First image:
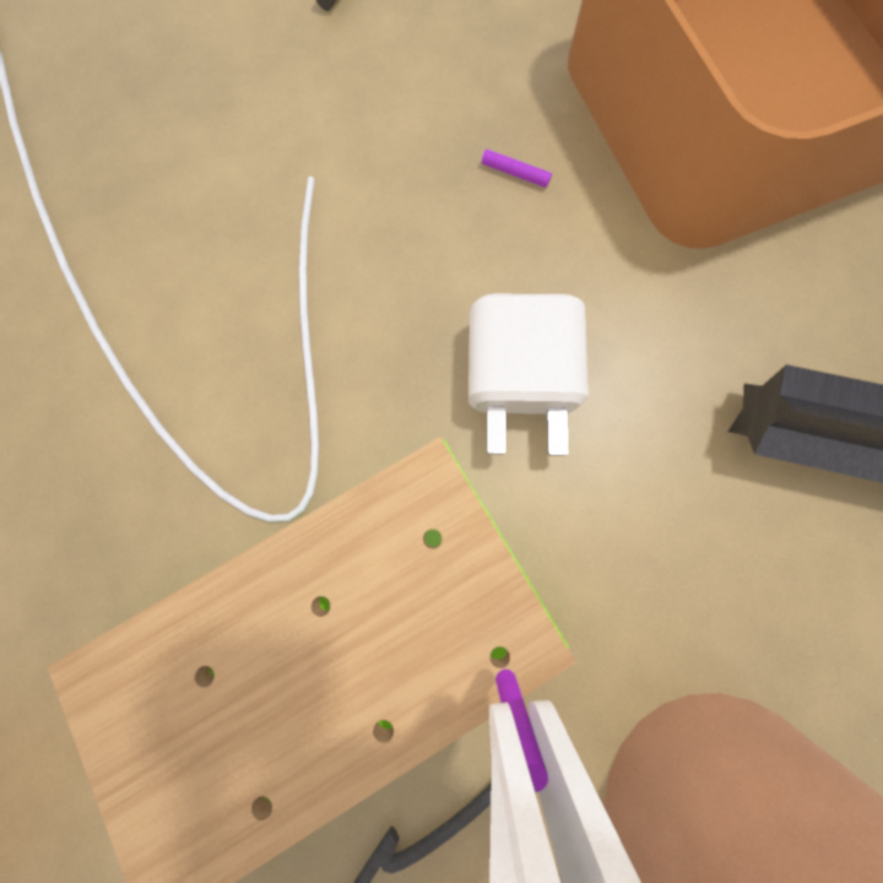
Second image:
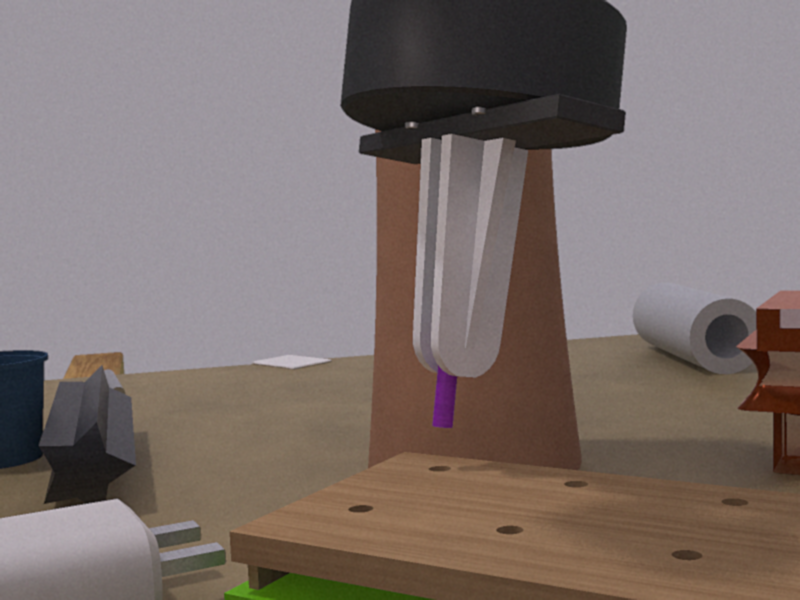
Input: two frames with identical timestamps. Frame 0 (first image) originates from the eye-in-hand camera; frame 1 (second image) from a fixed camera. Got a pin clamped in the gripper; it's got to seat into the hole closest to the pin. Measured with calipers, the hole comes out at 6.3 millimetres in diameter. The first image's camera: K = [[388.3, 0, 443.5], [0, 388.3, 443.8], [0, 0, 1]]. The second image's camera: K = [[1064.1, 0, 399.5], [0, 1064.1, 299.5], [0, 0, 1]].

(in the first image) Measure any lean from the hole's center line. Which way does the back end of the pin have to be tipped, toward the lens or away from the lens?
Toward the lens

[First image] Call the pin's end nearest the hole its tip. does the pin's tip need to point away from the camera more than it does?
yes

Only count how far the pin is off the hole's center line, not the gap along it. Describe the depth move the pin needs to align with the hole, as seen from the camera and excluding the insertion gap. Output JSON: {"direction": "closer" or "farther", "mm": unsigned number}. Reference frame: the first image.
{"direction": "closer", "mm": 1}
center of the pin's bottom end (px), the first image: (505, 679)
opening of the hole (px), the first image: (500, 657)
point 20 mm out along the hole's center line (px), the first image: (508, 686)
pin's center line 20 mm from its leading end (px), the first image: (521, 734)
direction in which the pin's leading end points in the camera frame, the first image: [-0.02, -0.01, 1.00]
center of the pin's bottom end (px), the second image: (442, 426)
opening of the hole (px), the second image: (439, 468)
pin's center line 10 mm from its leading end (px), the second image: (445, 391)
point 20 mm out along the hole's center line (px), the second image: (437, 398)
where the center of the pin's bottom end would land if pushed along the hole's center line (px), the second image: (444, 467)
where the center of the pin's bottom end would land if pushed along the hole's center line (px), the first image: (500, 662)

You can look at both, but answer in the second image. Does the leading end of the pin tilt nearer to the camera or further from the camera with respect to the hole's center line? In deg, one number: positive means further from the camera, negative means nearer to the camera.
-8

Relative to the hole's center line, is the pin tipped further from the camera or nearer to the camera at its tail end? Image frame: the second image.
further
